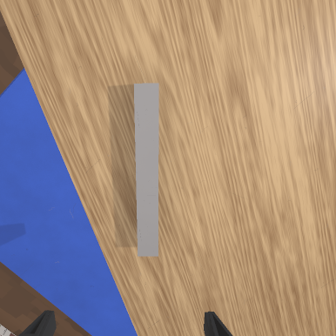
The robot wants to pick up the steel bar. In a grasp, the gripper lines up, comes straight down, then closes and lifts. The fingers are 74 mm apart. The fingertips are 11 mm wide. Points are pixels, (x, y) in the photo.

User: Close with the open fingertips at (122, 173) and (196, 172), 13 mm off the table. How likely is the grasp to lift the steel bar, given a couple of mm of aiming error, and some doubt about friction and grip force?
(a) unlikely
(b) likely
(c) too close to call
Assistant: b
